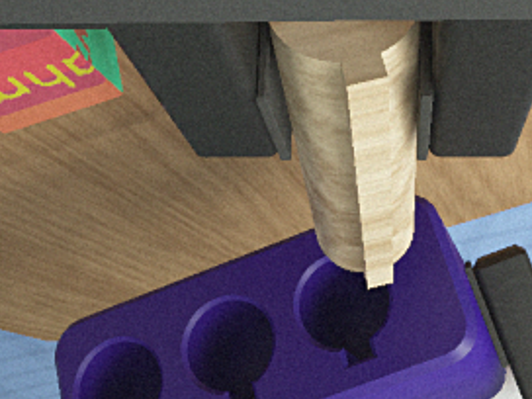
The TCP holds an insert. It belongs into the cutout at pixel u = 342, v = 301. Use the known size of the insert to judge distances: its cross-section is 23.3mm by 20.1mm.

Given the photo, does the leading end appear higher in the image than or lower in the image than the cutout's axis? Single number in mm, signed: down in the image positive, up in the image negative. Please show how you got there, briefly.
Leading end at (364, 226), cutout at (342, 301)
Gap along the axis ≈ 14.1 mm
Pushed straight in, it lands at (381, 247)
Its miss has a component of 51.1 px up in the image
Scale that way ≈ 4.4 px/mm
Offset = 51.1 / 4.4 = 11.6 mm
Answer: -11.6

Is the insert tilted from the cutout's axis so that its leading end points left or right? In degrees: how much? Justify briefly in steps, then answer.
Leading end at (364, 226)
50 mm back along its center line: (352, 95)
If it were straight, that would be at (281, 121)
The difference has a component of 68.0 px right
At about 6.27 px/mm, that's 68.0 / 6.27 = 10.8 mm
Its rear end leans asin(10.8 / 50) = 12° that way, so its leading end points left
Answer: Left, 12°

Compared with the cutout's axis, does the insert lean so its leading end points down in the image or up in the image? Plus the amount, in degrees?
Down, 4°

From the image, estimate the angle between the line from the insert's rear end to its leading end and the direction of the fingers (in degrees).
10°

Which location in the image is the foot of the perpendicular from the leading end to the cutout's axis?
(322, 283)
